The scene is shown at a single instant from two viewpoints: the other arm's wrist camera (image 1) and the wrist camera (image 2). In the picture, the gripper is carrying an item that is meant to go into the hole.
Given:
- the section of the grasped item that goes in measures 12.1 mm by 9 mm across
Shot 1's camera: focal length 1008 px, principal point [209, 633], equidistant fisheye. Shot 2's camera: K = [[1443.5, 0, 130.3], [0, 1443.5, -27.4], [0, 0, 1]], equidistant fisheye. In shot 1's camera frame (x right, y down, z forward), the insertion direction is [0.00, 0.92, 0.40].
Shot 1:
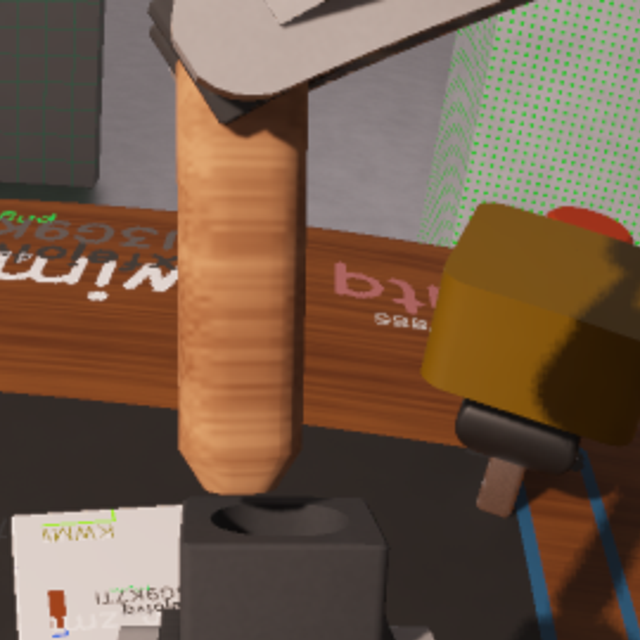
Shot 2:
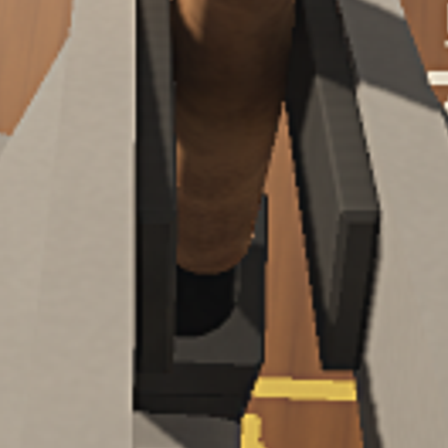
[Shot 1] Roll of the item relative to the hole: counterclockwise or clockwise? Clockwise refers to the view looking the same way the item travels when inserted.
counterclockwise

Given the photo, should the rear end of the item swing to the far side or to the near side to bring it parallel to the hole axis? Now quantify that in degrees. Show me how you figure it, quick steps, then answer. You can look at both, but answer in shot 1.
If it were straight, the item would be seen about 75° from end-on
It's seen about 75° from end-on
Its rear end leans 75 - 75 = 0°
Answer: 0 degrees

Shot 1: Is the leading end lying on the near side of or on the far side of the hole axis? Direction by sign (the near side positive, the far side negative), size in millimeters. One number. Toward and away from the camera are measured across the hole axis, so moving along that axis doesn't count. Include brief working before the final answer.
Shot 1: leading end at [240, 486], hole at [280, 518]
Shot 2: leading end at [203, 229], hole at [187, 273]
Let g be the gap along the axis, d the offset away from shot 1's camera, and s the offset to the right in shot 1
s ≈ -4.0 mm
In shot 1 it looks 3.1 mm out along the axis: 0.96 g + 0.29 d + 0.01 s = 3.1
In shot 2 it looks 1.1 mm across the axis (right is positive): 1.0 d + 0.02 s = 1.1
Solving: g = 2.9 mm, d = 1.2 mm
Answer: -1.2

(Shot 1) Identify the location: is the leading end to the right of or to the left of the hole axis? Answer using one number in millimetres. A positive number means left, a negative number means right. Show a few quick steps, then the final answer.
Leading end at [240, 486], hole at [280, 518]
Gap along the axis ≈ 2.9 mm
Pushed straight in, it lands at [239, 514]
Its miss has a component of 40.2 px left
Scale that way ≈ 10.08 px/mm
Offset = 40.2 / 10.08 = 4.0 mm
Answer: 4.0
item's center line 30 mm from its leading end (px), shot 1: [242, 179]
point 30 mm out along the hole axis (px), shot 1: [285, 210]
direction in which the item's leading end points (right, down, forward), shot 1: [0.00, 0.92, 0.40]
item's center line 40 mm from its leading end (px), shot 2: [227, 58]
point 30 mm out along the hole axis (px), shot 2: [199, 166]
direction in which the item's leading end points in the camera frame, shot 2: [0.00, 0.49, 0.87]
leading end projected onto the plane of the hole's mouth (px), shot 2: [202, 238]
